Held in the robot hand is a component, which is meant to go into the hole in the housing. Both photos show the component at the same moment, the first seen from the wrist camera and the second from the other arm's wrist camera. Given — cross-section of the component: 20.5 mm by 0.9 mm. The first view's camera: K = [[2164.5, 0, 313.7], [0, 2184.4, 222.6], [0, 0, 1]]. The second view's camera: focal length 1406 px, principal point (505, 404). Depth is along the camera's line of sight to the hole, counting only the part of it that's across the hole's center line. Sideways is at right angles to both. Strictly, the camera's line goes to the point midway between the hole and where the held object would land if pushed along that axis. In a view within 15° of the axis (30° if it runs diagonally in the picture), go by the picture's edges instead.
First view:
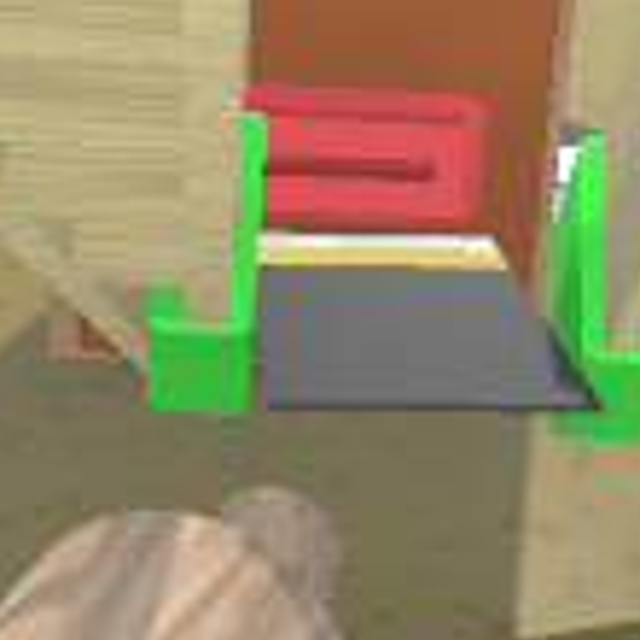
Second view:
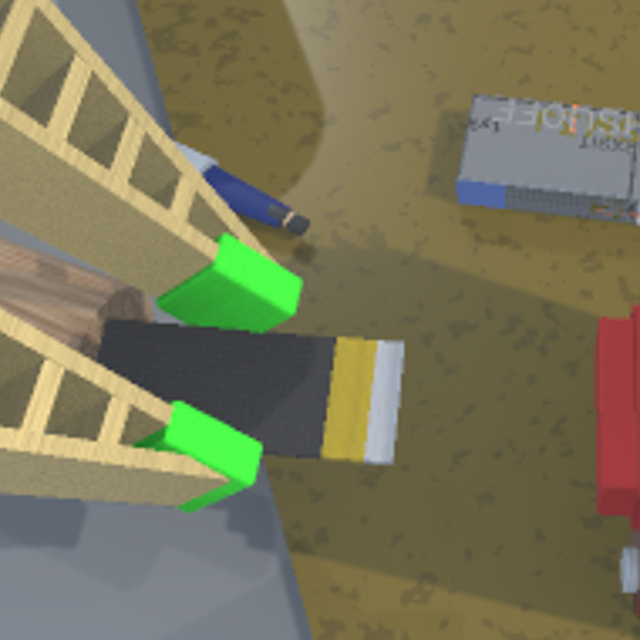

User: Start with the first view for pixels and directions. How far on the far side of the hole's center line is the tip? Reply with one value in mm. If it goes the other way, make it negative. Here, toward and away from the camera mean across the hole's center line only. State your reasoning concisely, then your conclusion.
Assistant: The first view: tip at (362, 240), hole at (320, 169)
The second view: tip at (398, 402), hole at (597, 414)
Let g be the gap along the axis, d the offset away from the first view's camera, and s the offset to the right in the first view
s ≈ 0.9 mm
In the first view it looks 6.5 mm out along the axis: 0.28 g + 0.96 d - 0.01 s = 6.5
In the second view it looks 28.7 mm out along the axis: 1.0 g + 0.04 d - 0.06 s = 28.7
Solving: g = 28.8 mm, d = -1.6 mm
So: -1.6

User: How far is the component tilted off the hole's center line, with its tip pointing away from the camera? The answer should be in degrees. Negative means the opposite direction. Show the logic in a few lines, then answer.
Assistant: If it were straight, the component would be seen about 19° from end-on
It's seen about 15° from end-on
Its tail end leans 19 - 15 = 4° nearer to the camera, so its tip points further from the camera
So: 4

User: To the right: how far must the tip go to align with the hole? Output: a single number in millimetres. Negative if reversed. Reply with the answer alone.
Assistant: -0.9
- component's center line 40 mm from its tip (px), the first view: (430, 389)
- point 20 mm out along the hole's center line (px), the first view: (346, 231)
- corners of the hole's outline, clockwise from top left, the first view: (206, 154), (434, 164), (432, 183), (205, 173)
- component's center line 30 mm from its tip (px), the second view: (189, 385)
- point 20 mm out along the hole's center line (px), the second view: (460, 410)
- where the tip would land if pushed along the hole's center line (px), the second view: (598, 408)
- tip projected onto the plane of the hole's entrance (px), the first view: (322, 149)
